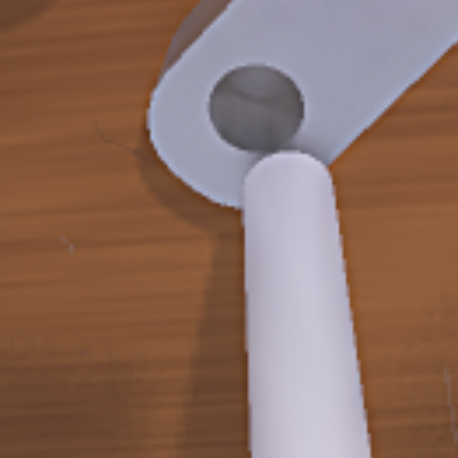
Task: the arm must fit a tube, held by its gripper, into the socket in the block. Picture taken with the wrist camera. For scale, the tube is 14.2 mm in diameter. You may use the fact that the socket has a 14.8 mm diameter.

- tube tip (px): (288, 191)
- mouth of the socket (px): (256, 109)
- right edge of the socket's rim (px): (303, 115)
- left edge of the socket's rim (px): (208, 103)
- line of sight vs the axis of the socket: 24°
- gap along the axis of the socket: 1.8 mm
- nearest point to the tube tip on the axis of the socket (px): (255, 113)
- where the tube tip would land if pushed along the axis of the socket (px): (288, 185)
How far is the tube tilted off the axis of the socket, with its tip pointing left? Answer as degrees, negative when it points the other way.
5
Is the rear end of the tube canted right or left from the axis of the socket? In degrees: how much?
5° right
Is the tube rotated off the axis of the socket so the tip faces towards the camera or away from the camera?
towards
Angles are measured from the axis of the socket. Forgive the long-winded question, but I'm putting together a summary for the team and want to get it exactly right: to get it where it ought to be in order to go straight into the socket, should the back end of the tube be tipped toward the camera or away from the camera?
Toward
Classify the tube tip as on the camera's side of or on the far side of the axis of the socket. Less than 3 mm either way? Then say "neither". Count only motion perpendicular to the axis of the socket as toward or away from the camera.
far side
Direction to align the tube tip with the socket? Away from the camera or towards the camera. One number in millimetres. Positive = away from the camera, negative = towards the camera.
-12.5
